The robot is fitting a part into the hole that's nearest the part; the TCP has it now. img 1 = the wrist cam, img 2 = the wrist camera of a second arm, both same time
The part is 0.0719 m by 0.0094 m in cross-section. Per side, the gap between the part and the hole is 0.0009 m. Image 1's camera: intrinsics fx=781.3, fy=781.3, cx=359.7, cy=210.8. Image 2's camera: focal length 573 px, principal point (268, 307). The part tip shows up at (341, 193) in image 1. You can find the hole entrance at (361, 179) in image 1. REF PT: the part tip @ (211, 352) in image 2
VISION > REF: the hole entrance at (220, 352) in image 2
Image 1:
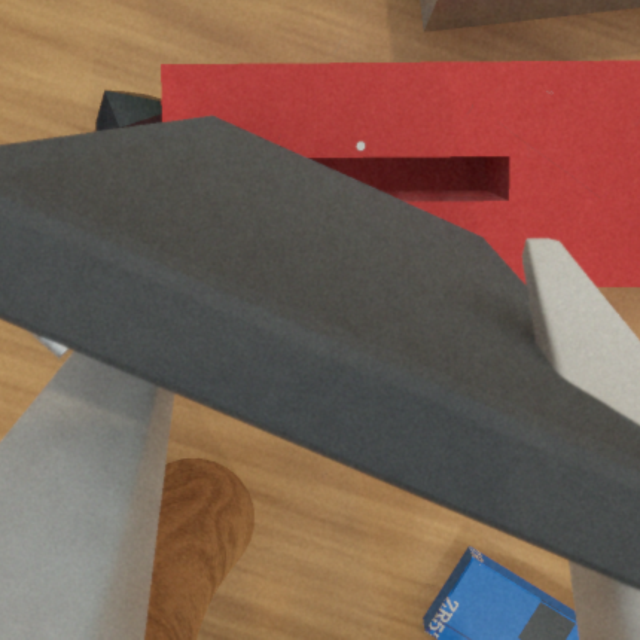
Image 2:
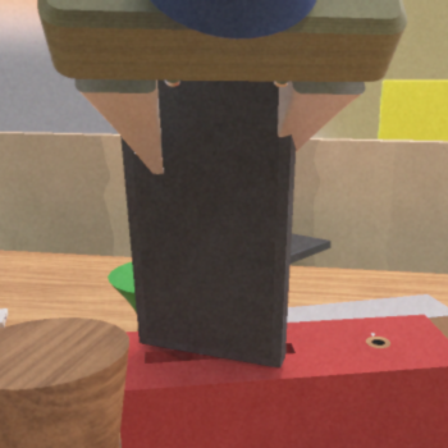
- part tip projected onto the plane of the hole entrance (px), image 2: (211, 356)
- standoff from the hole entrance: 2.6 mm
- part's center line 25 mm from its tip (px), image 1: (339, 208)
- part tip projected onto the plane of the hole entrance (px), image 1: (341, 193)
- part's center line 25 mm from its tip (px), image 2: (210, 306)
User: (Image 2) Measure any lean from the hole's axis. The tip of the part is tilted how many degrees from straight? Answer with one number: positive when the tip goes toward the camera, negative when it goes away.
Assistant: -3°
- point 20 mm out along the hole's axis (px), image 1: (361, 185)
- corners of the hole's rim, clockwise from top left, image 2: (145, 352), (291, 342), (295, 353), (144, 363)
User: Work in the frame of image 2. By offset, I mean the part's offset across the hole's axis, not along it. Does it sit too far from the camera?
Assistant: No.
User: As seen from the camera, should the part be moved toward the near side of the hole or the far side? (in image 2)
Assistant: far
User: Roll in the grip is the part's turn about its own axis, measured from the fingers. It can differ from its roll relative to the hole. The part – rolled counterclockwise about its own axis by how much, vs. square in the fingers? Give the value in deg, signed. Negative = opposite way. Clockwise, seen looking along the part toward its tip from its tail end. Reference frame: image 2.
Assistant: -25
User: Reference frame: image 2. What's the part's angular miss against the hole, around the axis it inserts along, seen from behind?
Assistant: 25 degrees clockwise
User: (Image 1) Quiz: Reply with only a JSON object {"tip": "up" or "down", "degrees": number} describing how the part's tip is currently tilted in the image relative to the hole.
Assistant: {"tip": "up", "degrees": 3}
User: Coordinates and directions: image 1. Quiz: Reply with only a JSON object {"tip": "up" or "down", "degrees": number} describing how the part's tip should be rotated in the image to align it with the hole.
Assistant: {"tip": "down", "degrees": 3}
